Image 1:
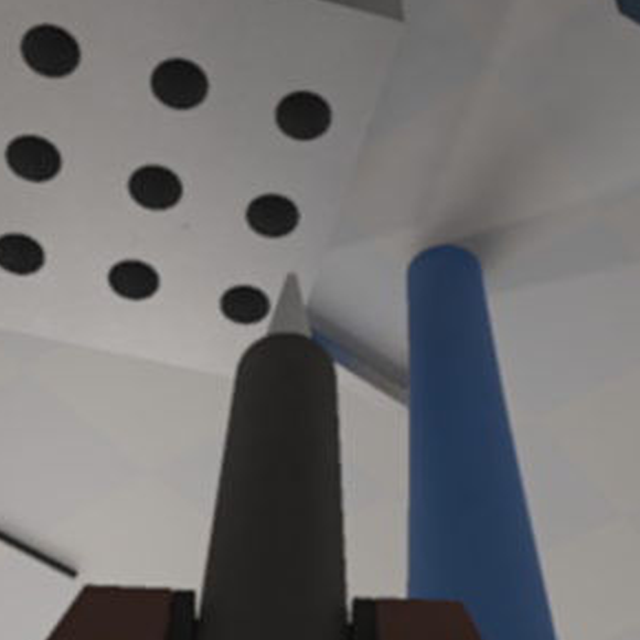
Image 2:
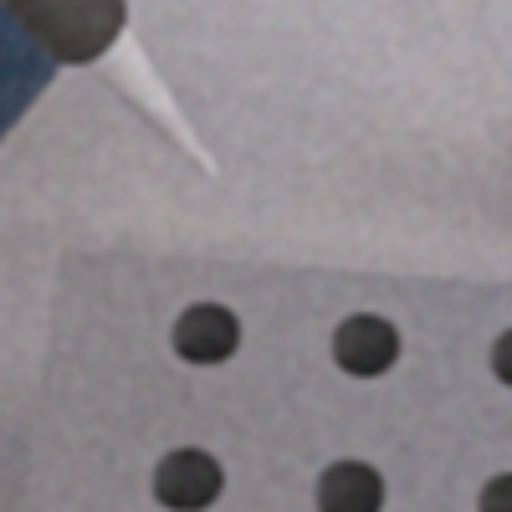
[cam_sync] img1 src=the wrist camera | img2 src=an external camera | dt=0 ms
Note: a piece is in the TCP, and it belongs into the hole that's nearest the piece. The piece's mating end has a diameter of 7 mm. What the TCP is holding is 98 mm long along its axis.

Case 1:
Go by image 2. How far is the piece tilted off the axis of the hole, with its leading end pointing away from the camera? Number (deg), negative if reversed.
1
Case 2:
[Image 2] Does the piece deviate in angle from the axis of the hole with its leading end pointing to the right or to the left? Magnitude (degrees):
Right, 20 degrees
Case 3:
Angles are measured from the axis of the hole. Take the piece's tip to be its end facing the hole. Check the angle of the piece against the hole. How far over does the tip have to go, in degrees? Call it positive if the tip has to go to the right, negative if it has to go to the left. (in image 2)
-20°
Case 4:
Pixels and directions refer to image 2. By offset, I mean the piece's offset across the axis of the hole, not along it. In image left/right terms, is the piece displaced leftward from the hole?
No
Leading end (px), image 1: [291, 277]
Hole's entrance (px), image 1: [303, 116]
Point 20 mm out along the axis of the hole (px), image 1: [300, 190]
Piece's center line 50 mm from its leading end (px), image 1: [283, 435]
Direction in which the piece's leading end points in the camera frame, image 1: [-0.03, -0.35, 0.93]
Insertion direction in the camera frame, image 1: [-0.01, -0.66, 0.75]
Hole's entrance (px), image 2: [206, 333]
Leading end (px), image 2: [209, 171]
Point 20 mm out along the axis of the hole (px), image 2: [200, 248]
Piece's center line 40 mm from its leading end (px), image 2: [68, 4]
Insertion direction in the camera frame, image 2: [-0.01, 0.67, 0.74]
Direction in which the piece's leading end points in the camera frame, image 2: [0.34, 0.59, 0.73]
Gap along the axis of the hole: 37.9 mm
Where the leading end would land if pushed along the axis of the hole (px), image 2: [220, 336]
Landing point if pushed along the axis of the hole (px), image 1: [298, 125]
